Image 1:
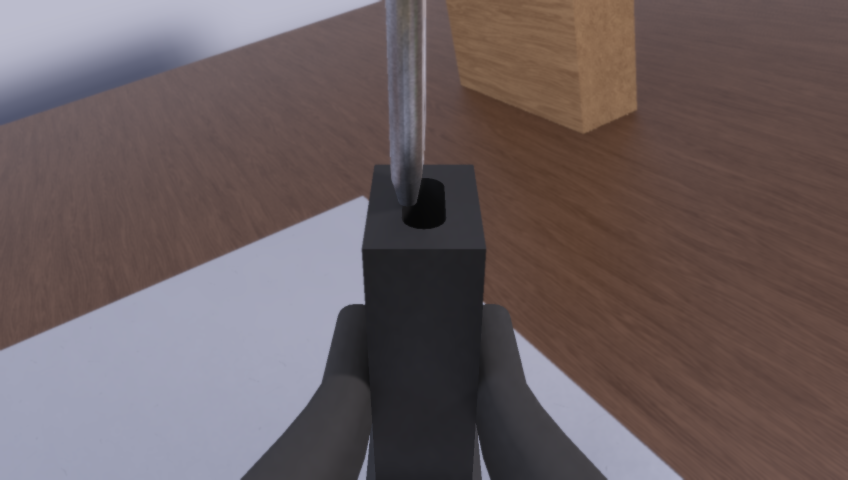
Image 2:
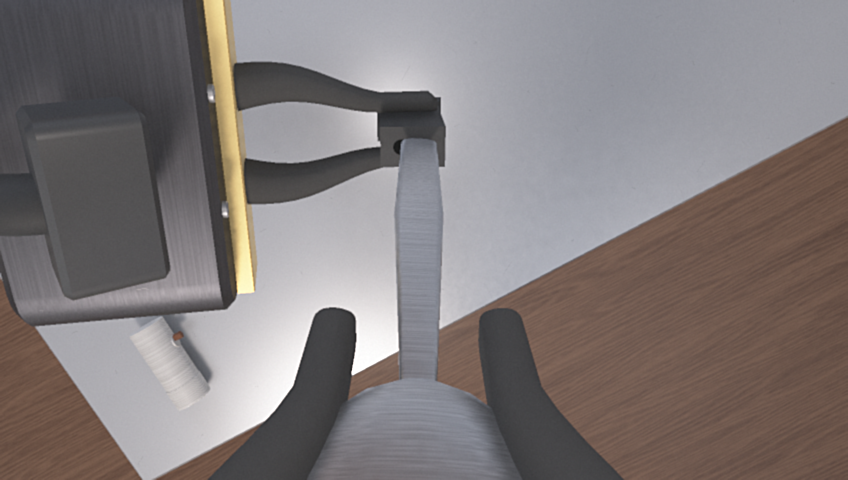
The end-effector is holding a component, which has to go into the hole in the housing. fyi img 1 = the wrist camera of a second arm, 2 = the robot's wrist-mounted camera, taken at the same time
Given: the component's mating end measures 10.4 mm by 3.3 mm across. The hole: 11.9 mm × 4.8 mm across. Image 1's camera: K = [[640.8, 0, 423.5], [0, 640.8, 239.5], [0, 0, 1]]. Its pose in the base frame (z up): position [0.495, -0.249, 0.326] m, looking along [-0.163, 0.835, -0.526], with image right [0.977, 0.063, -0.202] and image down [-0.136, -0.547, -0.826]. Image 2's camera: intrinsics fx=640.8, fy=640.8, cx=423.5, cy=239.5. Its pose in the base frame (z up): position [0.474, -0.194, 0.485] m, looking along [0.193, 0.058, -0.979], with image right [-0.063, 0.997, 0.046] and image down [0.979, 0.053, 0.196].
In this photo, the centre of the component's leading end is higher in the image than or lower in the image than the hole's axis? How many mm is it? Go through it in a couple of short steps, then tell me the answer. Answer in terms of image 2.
Leading end at [419, 141], hole at [413, 147]
Gap along the axis ≈ 0.3 mm
Pushed straight in, it lands at [419, 141]
Its miss has a component of 5.5 px up in the image
Scale that way ≈ 3.28 px/mm
Offset = 5.5 / 3.28 = 1.7 mm
Answer: 1.7 mm higher
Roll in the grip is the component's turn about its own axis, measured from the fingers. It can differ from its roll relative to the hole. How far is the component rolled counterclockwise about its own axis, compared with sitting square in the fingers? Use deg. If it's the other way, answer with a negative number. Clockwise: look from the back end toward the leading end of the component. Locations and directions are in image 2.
-3
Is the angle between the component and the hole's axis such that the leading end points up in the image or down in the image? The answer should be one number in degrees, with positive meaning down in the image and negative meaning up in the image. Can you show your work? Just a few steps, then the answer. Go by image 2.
Leading end at [419, 141]
50 mm back along its center line: [418, 197]
If it were straight, that would be at [429, 197]
The difference has a component of 0.5 px down in the image
At about 4.2 px/mm, that's 0.5 / 4.2 = 0.1 mm
Its back end leans asin(0.1 / 50) = 0° that way
Answer: 0
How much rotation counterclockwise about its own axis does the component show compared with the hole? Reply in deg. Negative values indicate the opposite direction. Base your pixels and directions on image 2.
-3
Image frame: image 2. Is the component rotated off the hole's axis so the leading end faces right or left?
Right
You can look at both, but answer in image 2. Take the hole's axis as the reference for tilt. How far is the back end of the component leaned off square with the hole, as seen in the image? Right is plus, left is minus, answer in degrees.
-3°
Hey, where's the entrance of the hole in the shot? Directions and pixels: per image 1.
[424, 201]
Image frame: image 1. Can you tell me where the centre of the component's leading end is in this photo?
[409, 191]
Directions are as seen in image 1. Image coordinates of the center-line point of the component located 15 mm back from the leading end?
[407, 62]
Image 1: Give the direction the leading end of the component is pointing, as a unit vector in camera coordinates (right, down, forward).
[0.00, 0.82, 0.57]
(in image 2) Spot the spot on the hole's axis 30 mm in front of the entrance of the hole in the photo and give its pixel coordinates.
[417, 177]
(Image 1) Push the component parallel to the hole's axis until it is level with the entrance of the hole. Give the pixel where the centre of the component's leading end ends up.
[409, 194]
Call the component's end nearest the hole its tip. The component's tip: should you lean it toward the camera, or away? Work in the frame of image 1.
toward
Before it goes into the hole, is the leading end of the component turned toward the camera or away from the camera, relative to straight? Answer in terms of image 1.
away
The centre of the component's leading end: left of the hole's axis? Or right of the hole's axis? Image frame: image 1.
Left
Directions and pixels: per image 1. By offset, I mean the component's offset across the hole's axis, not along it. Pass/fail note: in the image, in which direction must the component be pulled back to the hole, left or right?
Right
